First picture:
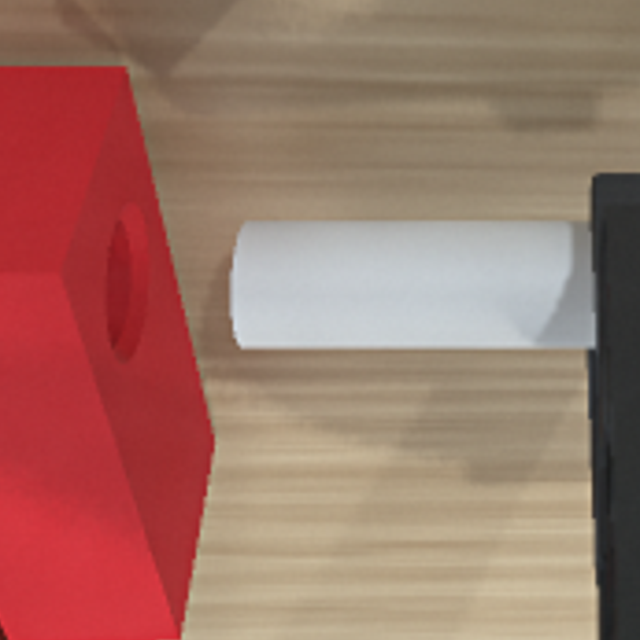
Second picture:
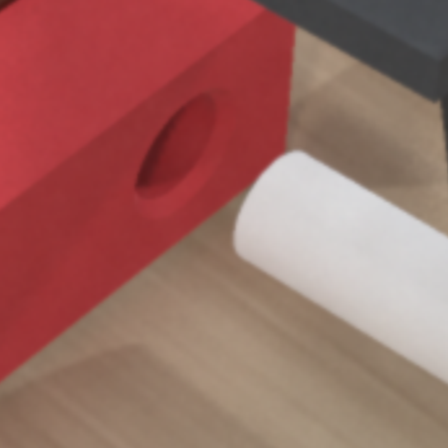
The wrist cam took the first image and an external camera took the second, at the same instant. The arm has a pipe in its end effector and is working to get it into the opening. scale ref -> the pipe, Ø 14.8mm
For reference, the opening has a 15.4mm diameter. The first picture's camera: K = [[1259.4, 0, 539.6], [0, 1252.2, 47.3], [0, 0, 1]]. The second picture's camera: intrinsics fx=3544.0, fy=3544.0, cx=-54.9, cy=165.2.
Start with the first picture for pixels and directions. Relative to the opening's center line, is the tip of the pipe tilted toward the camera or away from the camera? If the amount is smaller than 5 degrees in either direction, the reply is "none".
none
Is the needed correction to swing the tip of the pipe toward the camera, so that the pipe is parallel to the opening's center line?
yes
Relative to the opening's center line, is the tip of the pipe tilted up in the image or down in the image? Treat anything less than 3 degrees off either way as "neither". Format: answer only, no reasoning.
neither
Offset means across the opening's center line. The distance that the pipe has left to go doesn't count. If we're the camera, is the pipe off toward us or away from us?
toward us
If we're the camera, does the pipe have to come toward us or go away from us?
away from us
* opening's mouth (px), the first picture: (128, 281)
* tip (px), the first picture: (246, 283)
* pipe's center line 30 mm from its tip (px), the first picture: (500, 283)
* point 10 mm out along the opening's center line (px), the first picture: (214, 280)
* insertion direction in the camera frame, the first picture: [-1.00, 0.00, -0.05]
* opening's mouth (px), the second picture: (185, 153)
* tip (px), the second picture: (272, 205)
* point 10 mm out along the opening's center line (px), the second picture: (246, 195)
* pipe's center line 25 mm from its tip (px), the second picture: (436, 303)
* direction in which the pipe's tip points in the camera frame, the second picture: [-0.73, -0.46, 0.50]
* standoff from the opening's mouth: 13.9 mm
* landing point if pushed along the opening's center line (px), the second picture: (188, 148)
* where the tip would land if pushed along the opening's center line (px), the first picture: (126, 284)
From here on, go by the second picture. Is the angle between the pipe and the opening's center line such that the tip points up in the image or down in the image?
down
